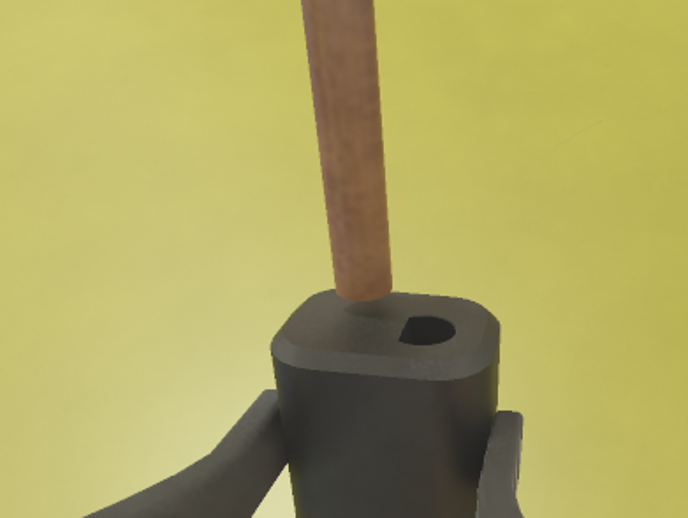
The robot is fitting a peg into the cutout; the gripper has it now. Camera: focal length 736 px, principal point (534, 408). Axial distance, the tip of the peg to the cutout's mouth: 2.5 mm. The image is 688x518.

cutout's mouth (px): (422, 329)
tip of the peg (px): (363, 286)
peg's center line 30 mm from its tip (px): (340, 32)
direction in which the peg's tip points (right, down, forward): [-0.06, 0.78, 0.62]
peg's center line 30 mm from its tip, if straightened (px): (345, 28)
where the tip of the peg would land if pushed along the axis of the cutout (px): (365, 304)
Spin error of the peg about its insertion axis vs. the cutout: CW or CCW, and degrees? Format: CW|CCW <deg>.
CW 21
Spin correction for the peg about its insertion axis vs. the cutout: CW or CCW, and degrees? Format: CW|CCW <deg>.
CCW 21
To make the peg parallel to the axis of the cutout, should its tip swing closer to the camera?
yes
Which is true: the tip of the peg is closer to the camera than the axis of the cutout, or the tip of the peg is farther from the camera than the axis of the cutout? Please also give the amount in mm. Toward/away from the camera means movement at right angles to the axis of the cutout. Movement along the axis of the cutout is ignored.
farther, 8 mm
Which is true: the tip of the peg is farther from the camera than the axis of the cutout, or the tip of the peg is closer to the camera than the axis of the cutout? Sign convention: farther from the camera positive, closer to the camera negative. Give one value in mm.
8
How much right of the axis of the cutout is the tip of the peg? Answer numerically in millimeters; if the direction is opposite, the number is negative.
-7
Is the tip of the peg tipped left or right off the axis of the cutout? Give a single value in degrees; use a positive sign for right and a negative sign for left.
1
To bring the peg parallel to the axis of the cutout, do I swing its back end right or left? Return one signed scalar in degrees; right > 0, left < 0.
1
